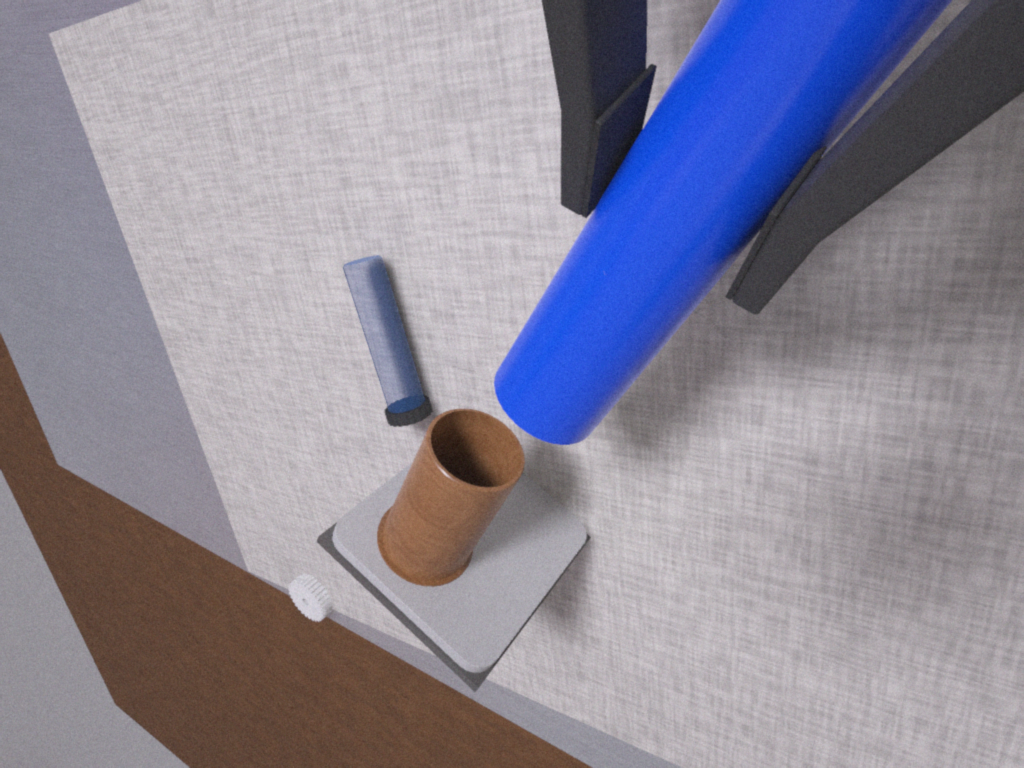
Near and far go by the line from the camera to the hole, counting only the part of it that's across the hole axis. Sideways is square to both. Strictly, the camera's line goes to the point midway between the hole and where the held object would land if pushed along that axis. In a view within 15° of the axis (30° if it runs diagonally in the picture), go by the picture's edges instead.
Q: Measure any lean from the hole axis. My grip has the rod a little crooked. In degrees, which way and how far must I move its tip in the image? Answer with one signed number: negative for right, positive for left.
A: -3°
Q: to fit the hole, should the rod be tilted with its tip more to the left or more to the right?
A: right
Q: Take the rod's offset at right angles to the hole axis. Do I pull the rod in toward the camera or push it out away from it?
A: Push it out away from the camera, 11 mm.
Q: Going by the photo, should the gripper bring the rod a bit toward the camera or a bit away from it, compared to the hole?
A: A bit away from the camera, 11 mm.
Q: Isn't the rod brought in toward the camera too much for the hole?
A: Yes
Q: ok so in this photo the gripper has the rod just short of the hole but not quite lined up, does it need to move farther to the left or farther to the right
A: farther to the left
